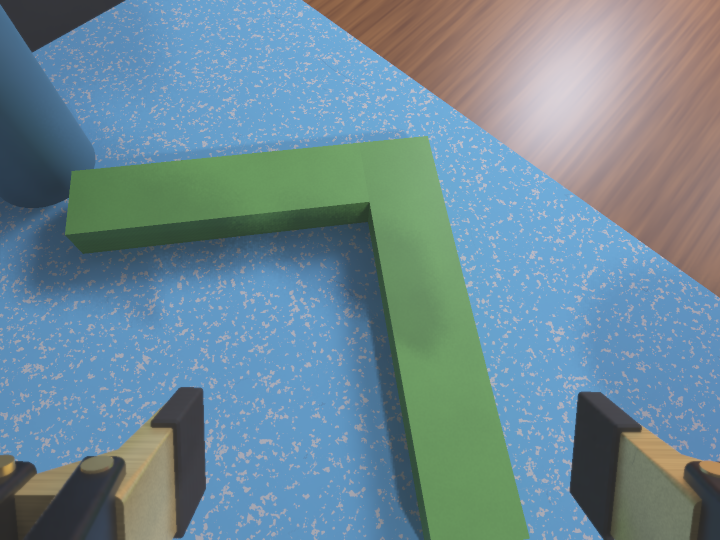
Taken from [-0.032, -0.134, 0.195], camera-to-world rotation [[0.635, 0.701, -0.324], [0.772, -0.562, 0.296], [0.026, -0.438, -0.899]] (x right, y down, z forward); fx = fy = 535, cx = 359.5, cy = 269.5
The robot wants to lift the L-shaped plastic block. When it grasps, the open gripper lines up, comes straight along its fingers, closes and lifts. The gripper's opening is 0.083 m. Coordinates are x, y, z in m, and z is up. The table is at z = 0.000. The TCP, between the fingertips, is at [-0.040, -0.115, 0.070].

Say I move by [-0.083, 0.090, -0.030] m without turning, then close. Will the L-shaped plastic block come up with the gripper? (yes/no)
no
